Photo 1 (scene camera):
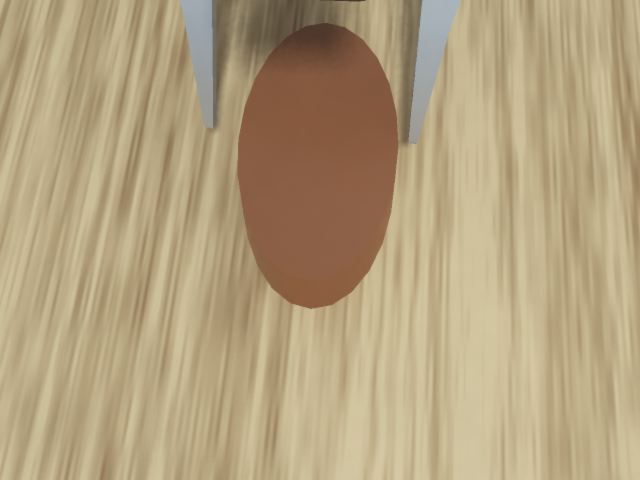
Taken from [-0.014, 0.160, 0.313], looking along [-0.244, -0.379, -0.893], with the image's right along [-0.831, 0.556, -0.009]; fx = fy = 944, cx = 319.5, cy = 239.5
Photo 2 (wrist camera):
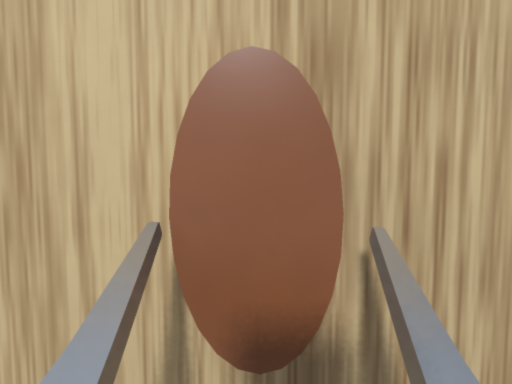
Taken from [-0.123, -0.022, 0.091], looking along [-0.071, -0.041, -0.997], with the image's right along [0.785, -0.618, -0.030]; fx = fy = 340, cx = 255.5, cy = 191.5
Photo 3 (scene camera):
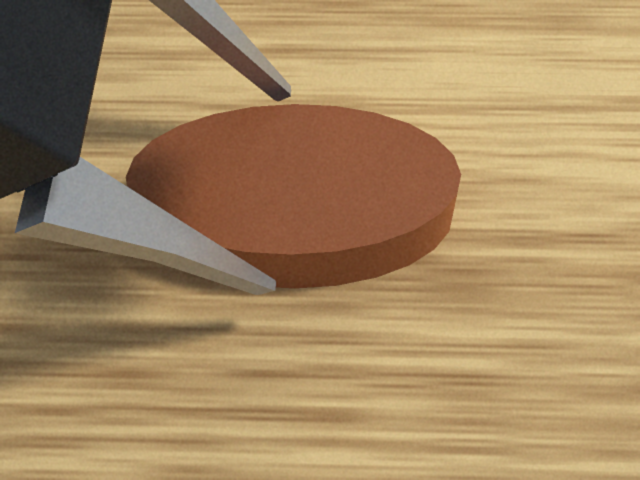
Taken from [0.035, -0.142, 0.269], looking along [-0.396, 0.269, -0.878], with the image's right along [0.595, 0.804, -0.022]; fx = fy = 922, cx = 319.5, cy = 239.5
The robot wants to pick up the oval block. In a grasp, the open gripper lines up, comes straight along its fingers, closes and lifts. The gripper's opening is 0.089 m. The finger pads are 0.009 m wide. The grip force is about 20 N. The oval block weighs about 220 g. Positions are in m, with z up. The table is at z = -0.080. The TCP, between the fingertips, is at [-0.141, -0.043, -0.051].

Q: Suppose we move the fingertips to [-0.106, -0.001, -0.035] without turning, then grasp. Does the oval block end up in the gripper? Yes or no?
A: No

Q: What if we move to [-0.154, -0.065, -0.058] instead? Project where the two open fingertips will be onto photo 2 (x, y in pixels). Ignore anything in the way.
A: [174, 280] and [372, 286]
